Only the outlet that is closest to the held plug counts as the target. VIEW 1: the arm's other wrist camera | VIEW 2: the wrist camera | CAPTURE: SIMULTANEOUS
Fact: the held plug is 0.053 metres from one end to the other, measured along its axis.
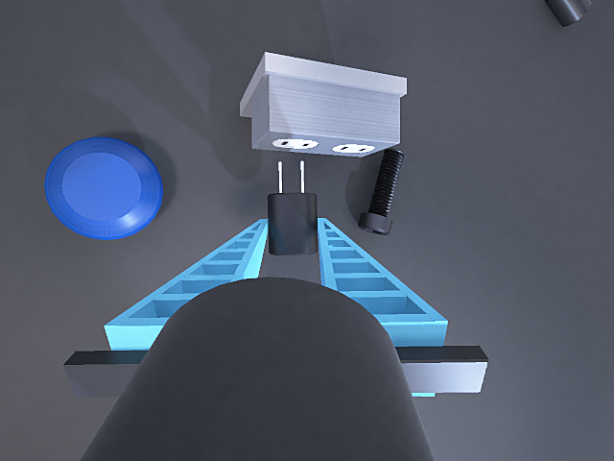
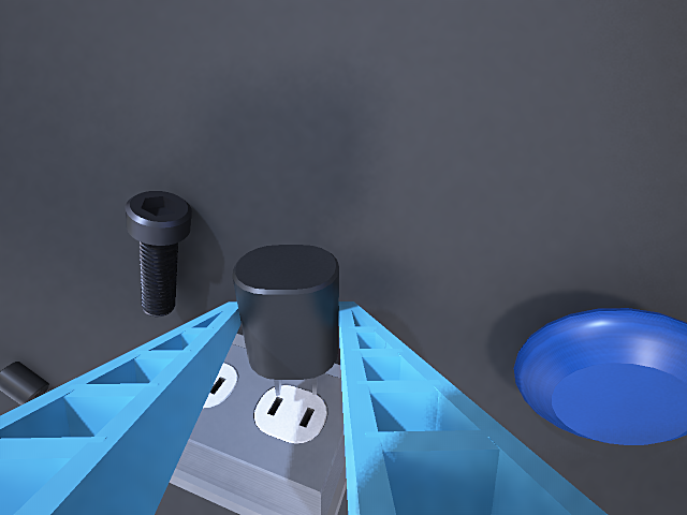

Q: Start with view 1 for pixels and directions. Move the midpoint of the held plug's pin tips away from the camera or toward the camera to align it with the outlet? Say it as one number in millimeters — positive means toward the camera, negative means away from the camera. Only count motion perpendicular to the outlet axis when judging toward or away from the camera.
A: 3

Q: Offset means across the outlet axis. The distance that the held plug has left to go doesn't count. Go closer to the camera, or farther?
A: Closer.

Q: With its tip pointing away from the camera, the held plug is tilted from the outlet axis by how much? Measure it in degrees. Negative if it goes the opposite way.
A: -0.3

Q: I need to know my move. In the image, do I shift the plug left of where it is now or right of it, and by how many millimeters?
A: Right of it, 2 mm

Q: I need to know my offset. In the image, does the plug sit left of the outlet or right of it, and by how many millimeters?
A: Left of it, 2 mm

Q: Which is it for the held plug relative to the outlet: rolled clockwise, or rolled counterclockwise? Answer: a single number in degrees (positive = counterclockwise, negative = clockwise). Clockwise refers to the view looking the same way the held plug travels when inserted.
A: 21.3
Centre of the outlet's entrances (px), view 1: (295, 144)
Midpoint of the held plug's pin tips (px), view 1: (291, 162)
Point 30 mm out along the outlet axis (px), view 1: (295, 196)
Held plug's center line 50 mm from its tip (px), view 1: (293, 247)
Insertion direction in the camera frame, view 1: [-0.01, -1.00, -0.03]
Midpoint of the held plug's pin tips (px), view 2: (297, 388)
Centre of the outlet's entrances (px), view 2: (291, 411)
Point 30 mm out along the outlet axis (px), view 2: (286, 355)
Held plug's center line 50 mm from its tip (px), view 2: (287, 275)
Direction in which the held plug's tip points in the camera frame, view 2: [-0.02, 0.83, 0.55]
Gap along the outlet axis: 10 mm
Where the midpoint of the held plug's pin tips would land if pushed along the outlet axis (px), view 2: (298, 404)
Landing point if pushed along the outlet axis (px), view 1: (291, 145)

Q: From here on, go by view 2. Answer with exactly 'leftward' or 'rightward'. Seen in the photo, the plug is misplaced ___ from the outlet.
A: rightward
